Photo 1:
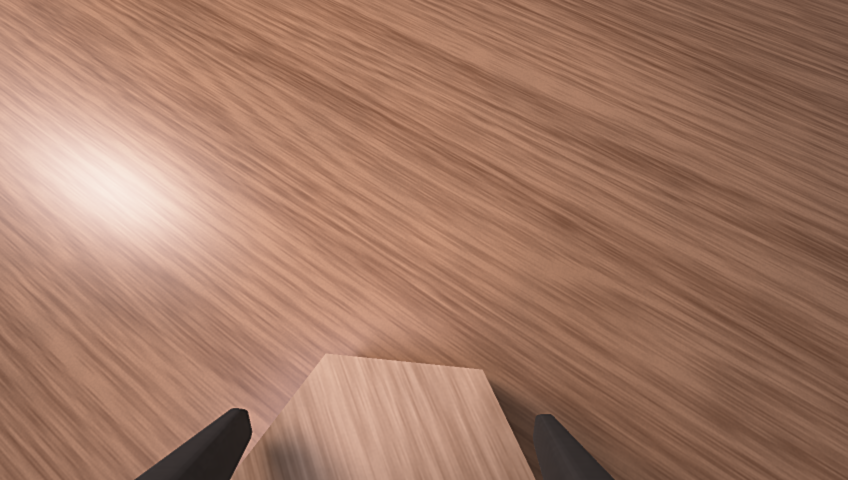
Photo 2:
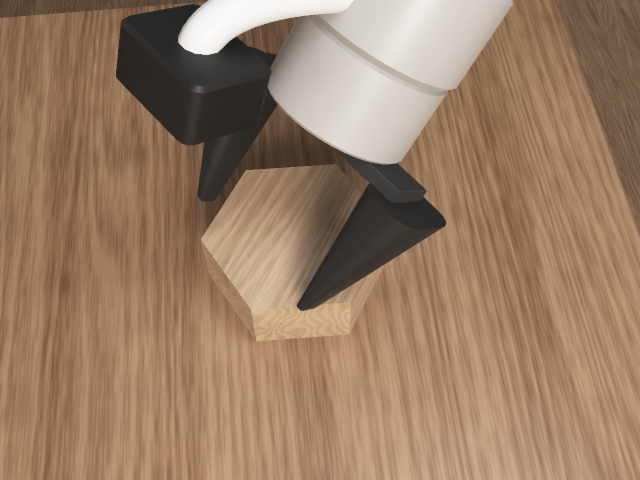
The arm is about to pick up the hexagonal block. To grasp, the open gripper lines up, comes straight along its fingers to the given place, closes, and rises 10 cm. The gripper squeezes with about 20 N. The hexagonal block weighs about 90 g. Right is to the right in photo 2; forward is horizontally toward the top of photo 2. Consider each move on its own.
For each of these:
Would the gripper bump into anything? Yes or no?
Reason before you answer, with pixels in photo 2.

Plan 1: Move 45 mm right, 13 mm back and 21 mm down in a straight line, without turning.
Path of the gripper's tip: [253, 251] to [355, 298]
Height above the table: 38 mm to 17 mm
After 10 mm, a finger hits the hexagonal block at [234, 205].
Answer: Yes

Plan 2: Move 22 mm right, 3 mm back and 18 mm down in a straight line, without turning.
Path of the gripper's tip: [253, 251] to [305, 278]
Height above the table: 38 mm to 20 mm
After 7 mm, a finger hits the hexagonal block at [227, 202].
Answer: Yes

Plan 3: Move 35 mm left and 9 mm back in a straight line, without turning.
Path of the gripper's tip: [253, 251] to [170, 269]
Height above the table: 38 mm to 38 mm
Nothing is in the way.
Answer: No

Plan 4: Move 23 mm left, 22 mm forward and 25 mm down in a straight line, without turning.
Path of the gripper's tip: [253, 251] to [211, 239]
Height above the table: 38 mm to 13 mm
After 6 mm, a finger hits the hexagonal block at [306, 303].
Answer: Yes
